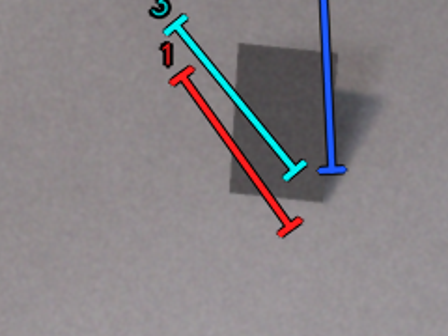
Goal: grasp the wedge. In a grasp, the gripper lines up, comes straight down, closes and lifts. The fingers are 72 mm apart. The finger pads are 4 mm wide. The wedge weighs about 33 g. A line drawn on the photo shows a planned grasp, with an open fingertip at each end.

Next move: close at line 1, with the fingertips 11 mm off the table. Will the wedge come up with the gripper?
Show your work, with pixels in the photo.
Open fingertips: (181, 75) and (290, 227)
Way in: clear.
The fingers overlap it by 7 mm from their tips.
They meet a corner or a slope.
That's too steep for friction to hold.
Answer: No.
